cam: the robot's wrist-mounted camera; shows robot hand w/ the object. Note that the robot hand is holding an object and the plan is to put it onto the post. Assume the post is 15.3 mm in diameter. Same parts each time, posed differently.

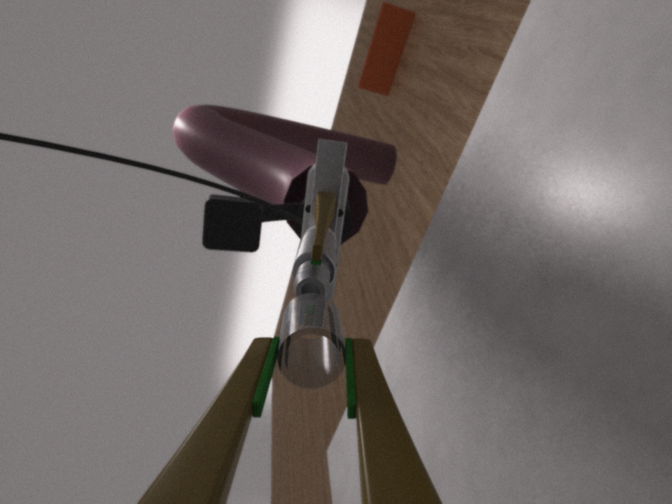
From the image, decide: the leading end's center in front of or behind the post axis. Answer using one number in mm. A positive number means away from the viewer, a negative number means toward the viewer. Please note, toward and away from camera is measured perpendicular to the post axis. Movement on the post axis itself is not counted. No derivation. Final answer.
1.0

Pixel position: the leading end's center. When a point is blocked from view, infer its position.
(311, 319)

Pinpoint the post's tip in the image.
(310, 291)

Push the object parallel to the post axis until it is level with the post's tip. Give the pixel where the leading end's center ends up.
(314, 294)

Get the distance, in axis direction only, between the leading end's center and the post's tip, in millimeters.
23.4 mm

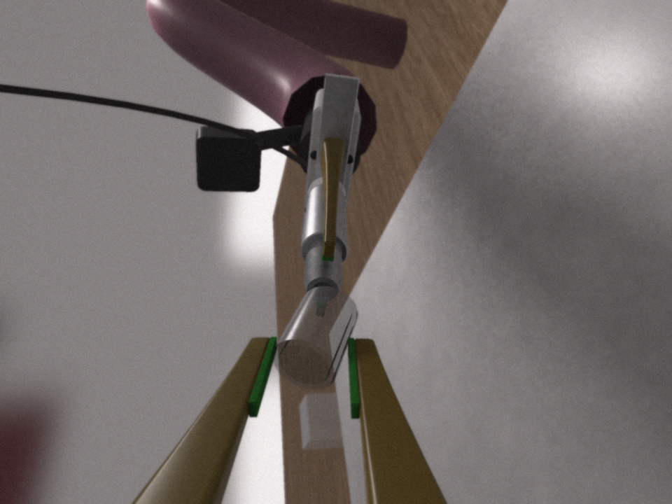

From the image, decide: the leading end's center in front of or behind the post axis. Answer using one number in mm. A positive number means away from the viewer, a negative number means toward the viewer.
-2.2

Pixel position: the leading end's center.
(330, 309)

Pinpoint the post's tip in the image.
(322, 290)

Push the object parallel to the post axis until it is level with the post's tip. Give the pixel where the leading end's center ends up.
(330, 285)

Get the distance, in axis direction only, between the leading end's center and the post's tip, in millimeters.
13.5 mm

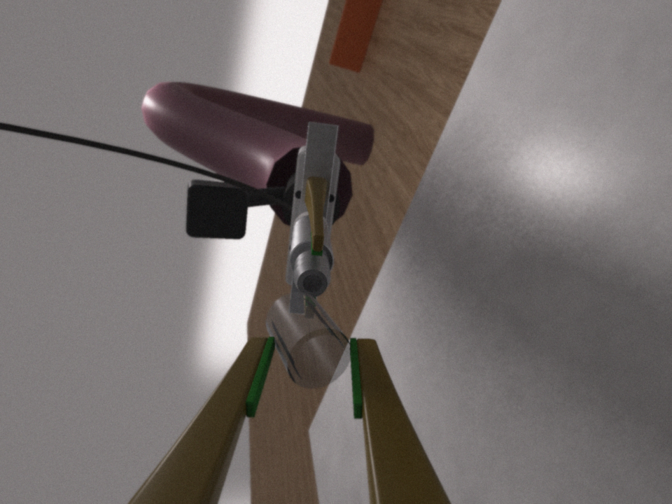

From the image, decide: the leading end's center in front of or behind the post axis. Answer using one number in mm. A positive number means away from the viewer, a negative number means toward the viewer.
4.4

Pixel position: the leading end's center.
(294, 318)

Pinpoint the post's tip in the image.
(312, 283)

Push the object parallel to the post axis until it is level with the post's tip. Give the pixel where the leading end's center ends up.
(295, 293)

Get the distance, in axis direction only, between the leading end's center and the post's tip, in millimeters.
21.0 mm
